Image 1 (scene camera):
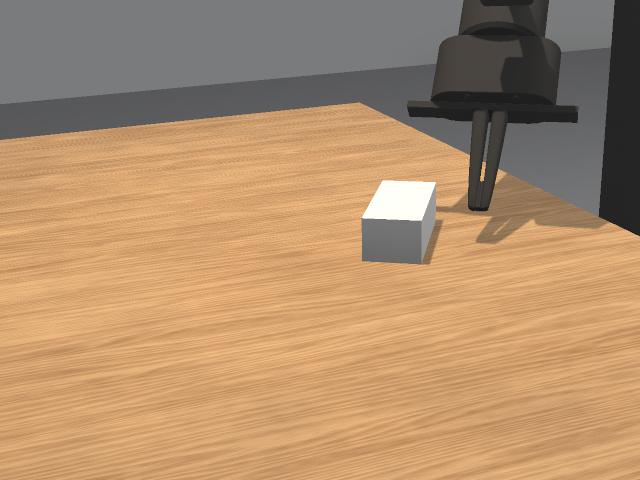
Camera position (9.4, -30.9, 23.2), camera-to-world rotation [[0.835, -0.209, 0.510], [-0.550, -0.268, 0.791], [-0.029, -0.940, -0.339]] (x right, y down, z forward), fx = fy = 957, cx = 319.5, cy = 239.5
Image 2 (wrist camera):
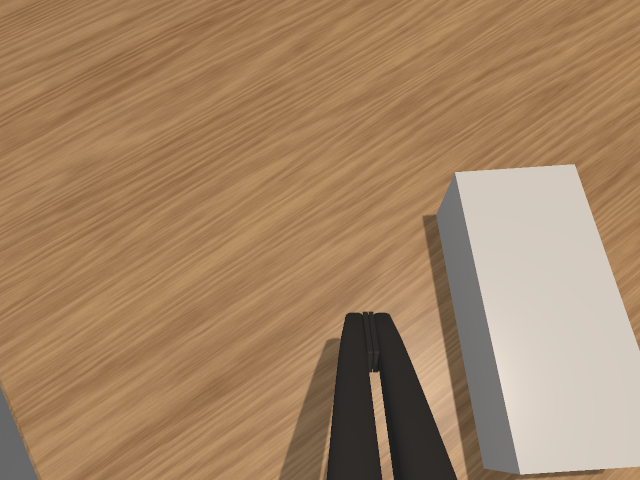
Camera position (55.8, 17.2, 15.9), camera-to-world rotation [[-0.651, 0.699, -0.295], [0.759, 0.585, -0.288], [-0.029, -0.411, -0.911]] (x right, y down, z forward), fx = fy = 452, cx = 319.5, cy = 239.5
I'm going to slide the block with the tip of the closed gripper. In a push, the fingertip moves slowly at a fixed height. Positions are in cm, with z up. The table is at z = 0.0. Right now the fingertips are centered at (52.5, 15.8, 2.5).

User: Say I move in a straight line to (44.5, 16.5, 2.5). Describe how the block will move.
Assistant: It slides, and turns clockwise by about 30° (seen from above).

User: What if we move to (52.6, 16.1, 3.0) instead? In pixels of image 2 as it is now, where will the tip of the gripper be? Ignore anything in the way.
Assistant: (374, 323)

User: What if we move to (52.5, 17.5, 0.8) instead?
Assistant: (405, 363)
